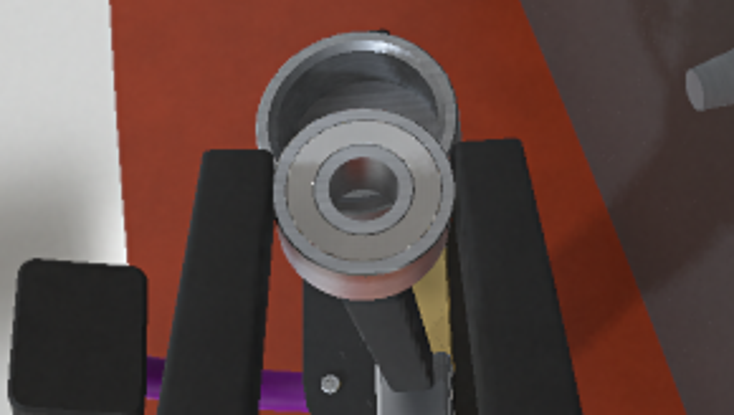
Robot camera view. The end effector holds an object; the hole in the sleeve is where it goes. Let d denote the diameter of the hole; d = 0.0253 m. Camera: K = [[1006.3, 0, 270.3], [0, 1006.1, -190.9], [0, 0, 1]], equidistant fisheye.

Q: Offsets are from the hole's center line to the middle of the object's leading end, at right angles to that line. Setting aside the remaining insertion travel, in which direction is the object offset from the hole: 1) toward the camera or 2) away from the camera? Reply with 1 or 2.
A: 1

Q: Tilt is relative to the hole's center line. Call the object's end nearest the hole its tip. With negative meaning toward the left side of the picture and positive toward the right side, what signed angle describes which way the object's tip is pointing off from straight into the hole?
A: -7°

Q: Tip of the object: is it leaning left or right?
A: Left.
